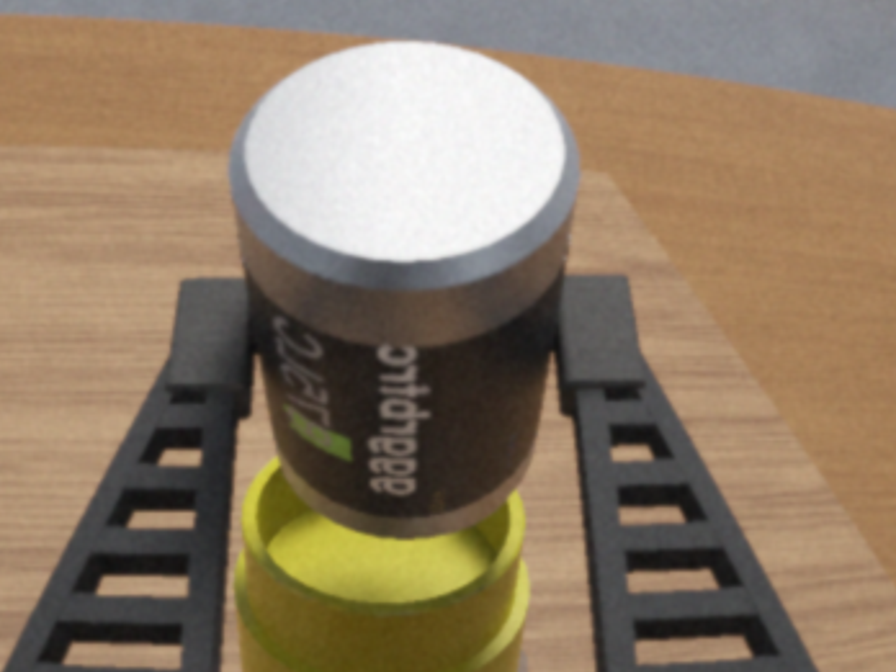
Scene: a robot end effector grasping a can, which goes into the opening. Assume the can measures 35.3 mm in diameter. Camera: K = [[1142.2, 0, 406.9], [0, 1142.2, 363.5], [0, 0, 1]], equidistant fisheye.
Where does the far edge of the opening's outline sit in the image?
x=387, y=432
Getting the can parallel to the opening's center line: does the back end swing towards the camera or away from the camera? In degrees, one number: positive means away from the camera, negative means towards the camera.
20
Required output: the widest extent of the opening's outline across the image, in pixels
255 px
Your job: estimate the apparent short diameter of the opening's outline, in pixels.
169 px
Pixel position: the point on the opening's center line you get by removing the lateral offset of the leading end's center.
x=386, y=424
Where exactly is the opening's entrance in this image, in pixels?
x=383, y=510
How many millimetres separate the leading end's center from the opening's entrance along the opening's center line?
16 mm
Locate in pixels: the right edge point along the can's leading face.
x=520, y=433
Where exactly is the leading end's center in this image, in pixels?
x=405, y=431
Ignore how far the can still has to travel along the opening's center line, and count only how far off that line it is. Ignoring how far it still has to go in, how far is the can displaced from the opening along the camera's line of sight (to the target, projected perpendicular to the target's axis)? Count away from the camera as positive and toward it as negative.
-1 mm
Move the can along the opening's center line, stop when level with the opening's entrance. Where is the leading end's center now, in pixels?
x=401, y=517
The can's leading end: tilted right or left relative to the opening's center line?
Right
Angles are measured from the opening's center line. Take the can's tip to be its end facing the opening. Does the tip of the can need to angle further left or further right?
Further left
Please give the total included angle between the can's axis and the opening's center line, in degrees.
20°
